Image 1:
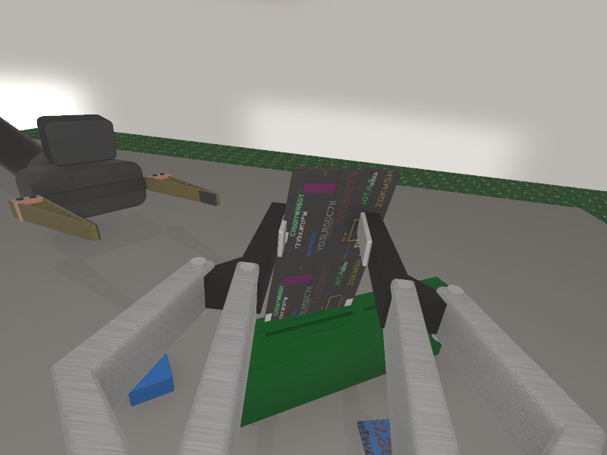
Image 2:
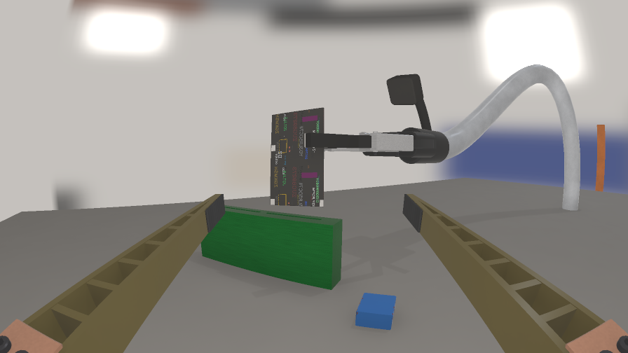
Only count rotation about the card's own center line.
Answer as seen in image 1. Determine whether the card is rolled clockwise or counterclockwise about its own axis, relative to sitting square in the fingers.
Counterclockwise
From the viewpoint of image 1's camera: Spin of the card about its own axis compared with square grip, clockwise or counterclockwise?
Counterclockwise
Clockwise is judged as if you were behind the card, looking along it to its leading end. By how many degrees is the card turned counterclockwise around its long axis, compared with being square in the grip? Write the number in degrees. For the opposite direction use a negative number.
28
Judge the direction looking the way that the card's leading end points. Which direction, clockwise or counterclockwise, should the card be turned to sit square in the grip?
Clockwise
